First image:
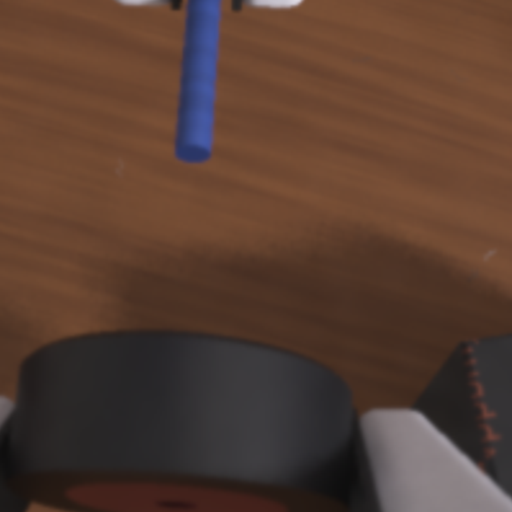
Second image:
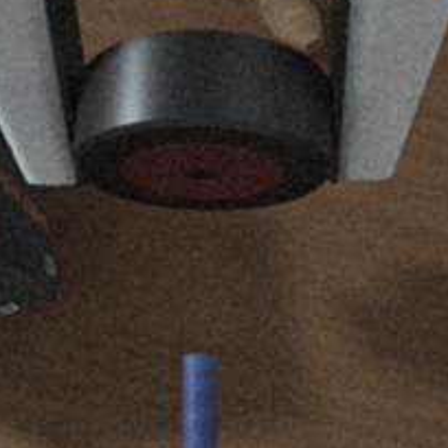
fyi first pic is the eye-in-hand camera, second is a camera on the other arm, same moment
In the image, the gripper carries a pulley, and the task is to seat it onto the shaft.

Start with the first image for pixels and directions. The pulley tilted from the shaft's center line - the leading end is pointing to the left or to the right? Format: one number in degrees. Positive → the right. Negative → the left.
1

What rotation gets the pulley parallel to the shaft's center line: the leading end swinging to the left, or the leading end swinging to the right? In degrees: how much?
left, 1°

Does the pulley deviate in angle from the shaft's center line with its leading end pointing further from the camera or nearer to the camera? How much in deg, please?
0°
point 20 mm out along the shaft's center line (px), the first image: (181, 328)
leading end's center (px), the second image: (201, 174)
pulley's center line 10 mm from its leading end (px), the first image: (178, 480)
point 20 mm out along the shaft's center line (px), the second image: (202, 199)

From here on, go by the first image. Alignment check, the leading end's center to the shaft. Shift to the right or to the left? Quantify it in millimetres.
left, 1 mm

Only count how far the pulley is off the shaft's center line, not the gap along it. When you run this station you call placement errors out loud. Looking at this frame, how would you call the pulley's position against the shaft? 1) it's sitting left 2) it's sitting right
2
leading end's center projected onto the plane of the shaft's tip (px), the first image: (198, 169)
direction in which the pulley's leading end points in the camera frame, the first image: [0.05, -0.92, 0.39]
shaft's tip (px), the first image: (192, 154)
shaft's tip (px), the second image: (200, 356)
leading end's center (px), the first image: (185, 384)

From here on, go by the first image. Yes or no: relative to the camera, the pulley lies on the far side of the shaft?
Yes

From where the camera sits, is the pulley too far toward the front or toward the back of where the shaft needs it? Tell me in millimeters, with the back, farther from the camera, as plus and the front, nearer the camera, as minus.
+3 mm
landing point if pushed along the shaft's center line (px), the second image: (198, 360)
